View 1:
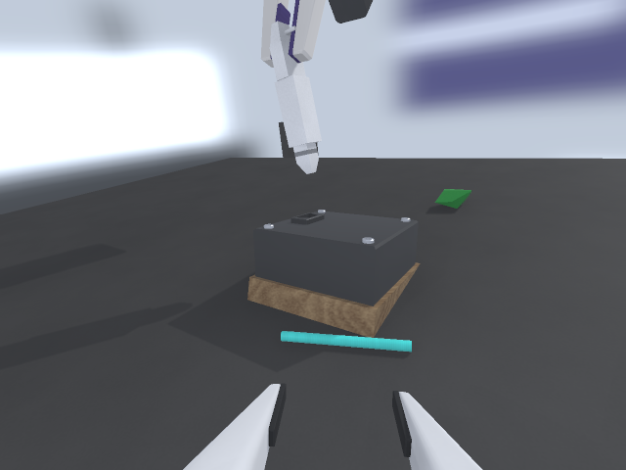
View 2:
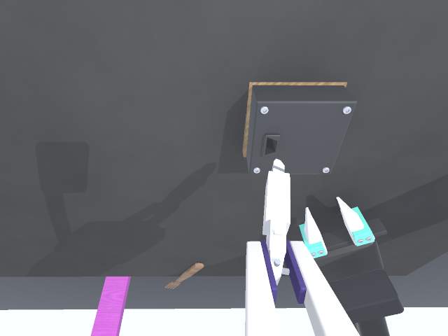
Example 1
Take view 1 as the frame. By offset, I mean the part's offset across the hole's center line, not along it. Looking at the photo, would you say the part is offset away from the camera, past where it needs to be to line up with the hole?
Yes

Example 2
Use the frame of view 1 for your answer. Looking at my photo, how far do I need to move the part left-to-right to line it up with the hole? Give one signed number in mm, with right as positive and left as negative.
-2 mm

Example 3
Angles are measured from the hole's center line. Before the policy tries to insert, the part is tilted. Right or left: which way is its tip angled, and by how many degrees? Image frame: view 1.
Right, 12 degrees

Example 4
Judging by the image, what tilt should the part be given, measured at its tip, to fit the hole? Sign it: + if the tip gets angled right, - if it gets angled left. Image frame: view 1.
-12°

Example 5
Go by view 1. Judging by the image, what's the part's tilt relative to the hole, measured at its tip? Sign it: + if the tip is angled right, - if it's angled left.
12°
